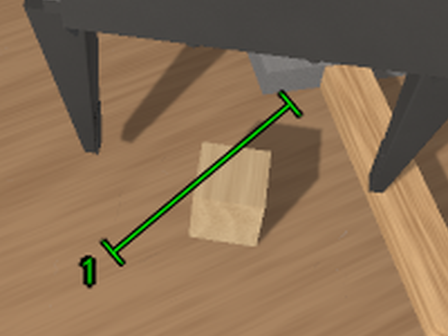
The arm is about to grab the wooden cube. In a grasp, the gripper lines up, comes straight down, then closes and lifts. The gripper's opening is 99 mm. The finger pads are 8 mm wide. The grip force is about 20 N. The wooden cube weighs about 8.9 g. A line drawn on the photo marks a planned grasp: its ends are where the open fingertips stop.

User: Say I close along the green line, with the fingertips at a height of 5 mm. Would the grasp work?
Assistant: No.
